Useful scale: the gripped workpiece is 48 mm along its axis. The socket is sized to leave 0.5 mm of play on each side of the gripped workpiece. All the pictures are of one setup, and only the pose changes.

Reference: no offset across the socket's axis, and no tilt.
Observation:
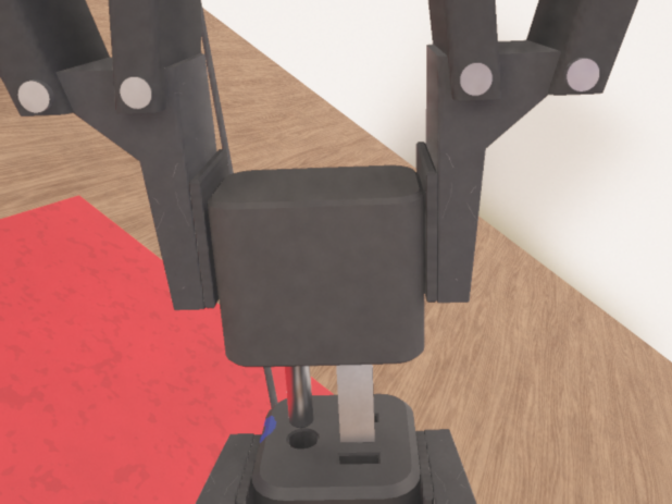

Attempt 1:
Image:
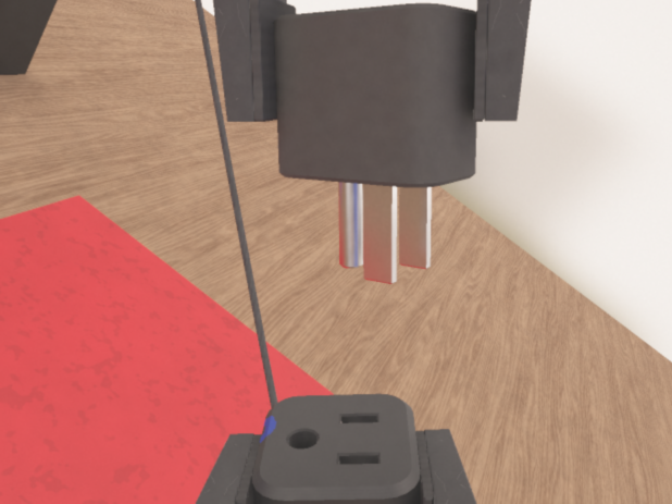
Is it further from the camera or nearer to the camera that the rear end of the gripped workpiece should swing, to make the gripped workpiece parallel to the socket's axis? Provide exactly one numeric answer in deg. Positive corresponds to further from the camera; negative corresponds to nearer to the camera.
-8
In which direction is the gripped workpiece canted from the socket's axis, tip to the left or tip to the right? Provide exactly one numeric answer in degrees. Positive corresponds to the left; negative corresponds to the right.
2
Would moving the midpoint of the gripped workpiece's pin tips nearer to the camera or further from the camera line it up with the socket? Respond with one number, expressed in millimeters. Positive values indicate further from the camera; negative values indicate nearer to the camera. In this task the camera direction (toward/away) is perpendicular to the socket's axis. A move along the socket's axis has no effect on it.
-12
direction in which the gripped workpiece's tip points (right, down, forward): [0.01, 0.98, 0.22]

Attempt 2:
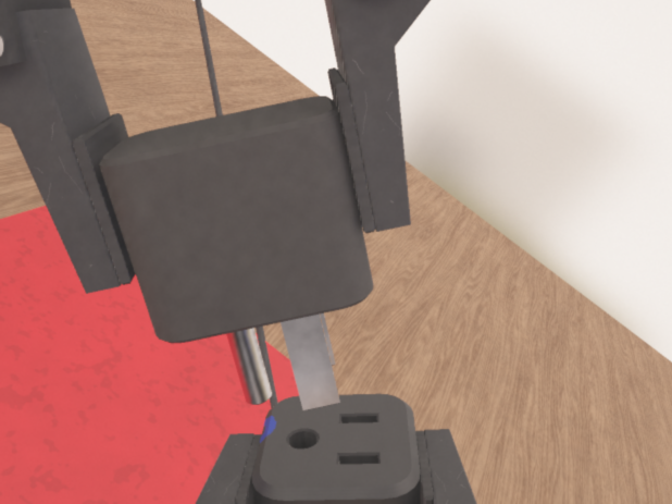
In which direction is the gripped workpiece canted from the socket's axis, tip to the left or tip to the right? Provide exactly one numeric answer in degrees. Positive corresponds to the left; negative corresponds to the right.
-9
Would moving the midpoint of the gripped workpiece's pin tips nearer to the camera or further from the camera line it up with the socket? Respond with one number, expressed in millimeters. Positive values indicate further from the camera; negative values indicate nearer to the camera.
8
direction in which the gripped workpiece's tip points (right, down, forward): [0.19, 0.92, 0.35]

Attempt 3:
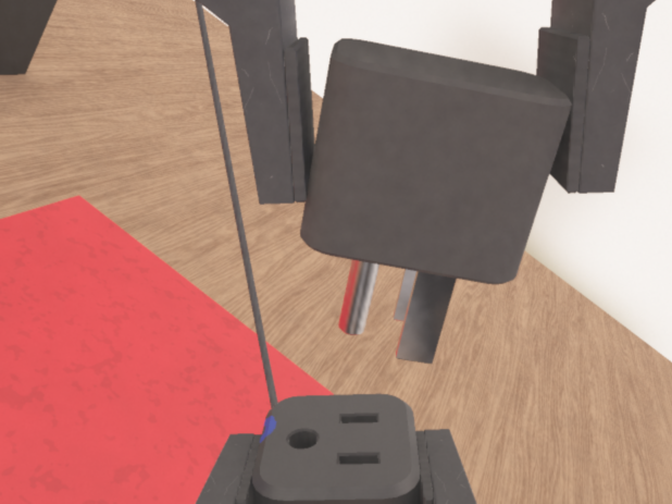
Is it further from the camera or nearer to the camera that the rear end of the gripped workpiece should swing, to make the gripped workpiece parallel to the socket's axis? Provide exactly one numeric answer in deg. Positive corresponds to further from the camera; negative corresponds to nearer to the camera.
4
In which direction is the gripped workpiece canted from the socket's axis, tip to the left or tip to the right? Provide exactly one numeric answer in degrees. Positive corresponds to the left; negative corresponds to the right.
13
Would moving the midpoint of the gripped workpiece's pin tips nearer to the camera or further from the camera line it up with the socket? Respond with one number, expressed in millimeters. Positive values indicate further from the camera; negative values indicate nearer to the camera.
4
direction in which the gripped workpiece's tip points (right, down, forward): [-0.18, 0.89, 0.41]

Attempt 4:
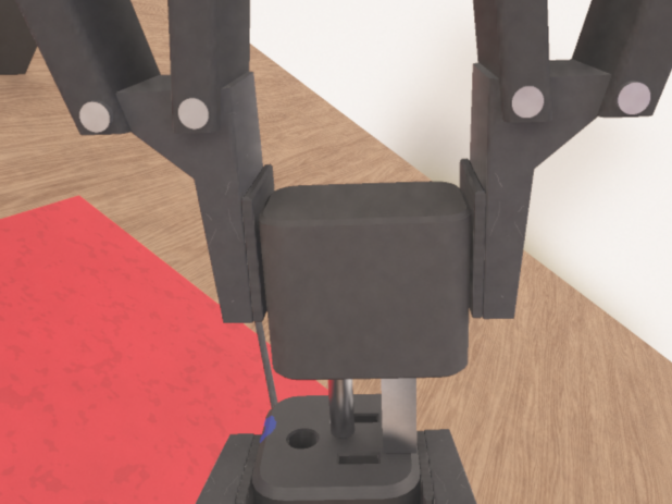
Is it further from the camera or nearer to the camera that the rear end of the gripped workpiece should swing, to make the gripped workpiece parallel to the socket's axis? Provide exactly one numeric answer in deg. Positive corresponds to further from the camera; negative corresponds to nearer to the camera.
0
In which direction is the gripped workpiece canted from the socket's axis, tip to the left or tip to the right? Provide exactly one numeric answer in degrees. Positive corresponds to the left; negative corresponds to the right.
0
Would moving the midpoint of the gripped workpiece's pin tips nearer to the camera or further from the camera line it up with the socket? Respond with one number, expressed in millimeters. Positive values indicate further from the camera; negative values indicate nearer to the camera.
-1
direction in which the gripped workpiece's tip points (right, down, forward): [0.04, 0.94, 0.35]

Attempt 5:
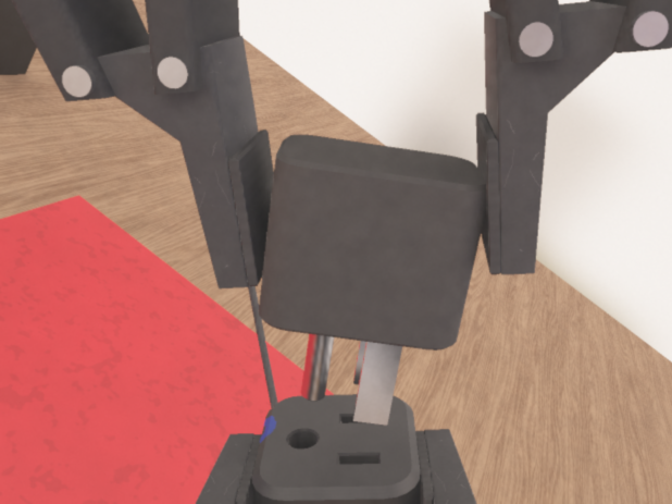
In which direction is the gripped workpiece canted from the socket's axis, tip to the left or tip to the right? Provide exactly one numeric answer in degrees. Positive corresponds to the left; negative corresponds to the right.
11
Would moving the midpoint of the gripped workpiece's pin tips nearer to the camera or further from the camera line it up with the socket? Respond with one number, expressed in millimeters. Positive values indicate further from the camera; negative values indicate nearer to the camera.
-1
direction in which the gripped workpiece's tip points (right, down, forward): [-0.15, 0.93, 0.34]

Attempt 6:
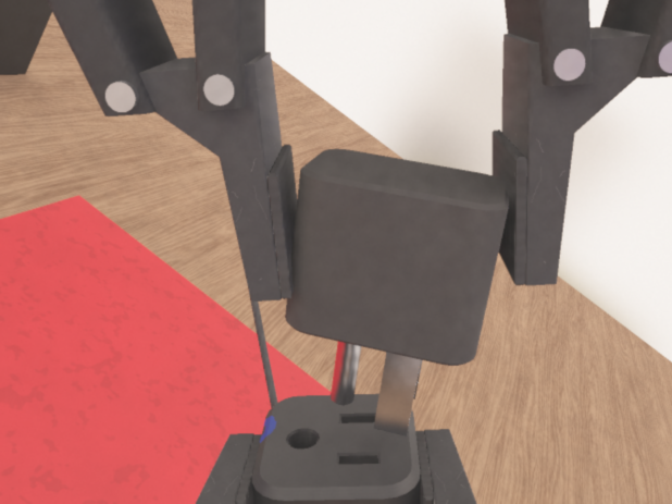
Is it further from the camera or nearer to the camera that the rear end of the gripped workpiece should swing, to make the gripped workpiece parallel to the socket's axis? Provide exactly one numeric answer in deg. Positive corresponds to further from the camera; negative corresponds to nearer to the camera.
1
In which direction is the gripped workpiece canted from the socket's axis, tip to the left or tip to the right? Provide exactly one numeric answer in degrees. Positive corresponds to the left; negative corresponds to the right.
10
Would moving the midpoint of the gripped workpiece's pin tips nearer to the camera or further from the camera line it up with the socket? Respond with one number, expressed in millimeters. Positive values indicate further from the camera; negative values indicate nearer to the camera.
-3
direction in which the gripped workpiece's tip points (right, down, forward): [-0.12, 0.93, 0.35]

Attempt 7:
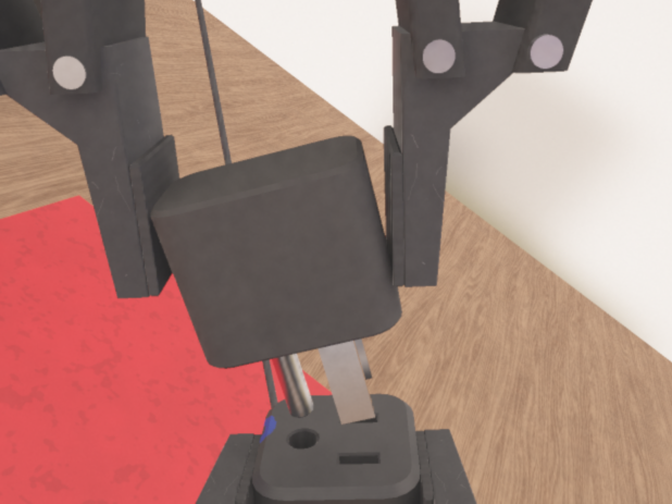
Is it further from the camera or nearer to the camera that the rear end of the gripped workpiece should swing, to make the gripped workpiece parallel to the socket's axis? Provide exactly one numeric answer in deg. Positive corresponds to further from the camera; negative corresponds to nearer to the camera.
1
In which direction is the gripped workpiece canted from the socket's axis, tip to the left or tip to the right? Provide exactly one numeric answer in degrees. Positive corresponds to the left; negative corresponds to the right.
-12
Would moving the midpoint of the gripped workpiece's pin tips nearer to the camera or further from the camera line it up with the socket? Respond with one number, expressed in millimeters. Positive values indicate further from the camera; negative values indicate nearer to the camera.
0
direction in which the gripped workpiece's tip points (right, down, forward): [0.25, 0.90, 0.37]
